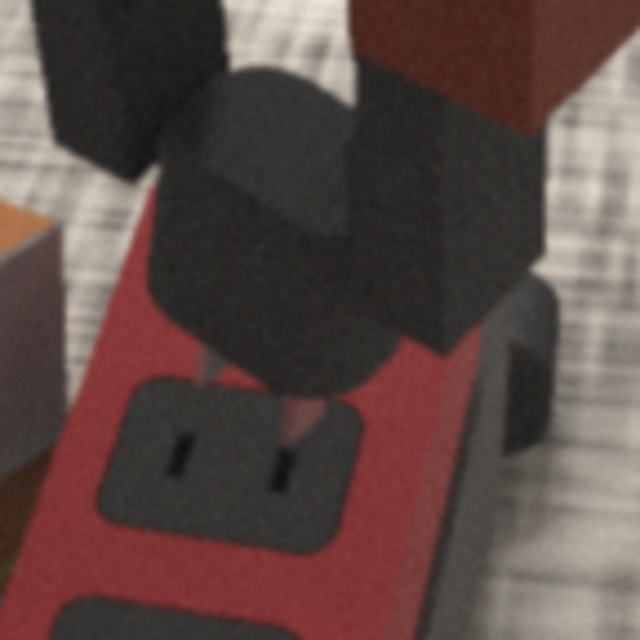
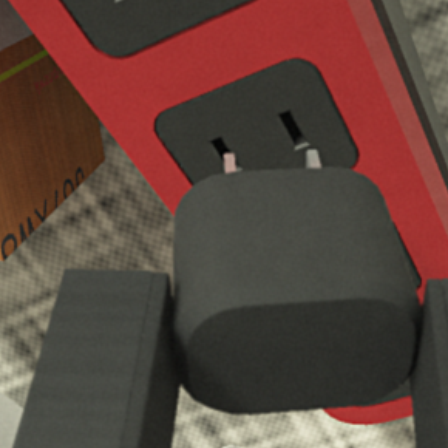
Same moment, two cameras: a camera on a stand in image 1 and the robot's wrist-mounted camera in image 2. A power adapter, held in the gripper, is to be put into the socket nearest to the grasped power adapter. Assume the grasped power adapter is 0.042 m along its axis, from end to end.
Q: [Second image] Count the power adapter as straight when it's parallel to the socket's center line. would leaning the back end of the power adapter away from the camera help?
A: yes
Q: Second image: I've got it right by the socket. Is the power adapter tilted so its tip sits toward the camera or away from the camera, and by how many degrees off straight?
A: Tip away from the camera, 6.8°
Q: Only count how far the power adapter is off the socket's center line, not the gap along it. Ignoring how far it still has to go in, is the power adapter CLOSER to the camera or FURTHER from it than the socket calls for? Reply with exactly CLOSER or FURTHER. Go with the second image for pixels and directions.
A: CLOSER
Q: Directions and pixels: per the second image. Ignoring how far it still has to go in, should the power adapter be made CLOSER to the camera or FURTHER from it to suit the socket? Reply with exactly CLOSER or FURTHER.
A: FURTHER
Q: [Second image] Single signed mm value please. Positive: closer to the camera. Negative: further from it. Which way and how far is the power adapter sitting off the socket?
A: 3
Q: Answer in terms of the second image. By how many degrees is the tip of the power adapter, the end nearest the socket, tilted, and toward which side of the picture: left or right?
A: 6.8° to the left
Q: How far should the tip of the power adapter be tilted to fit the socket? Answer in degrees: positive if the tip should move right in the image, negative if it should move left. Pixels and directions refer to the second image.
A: +6.8°
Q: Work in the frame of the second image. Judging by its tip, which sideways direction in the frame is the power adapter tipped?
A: Left
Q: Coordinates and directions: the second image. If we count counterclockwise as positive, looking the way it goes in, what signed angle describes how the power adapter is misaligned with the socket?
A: -25.9°
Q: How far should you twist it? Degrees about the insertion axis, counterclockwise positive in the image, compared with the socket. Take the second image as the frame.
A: +25.9
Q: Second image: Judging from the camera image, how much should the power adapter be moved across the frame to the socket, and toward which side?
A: 2 mm toward the left
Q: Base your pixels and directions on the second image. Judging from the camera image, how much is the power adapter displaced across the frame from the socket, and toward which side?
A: 2 mm toward the right
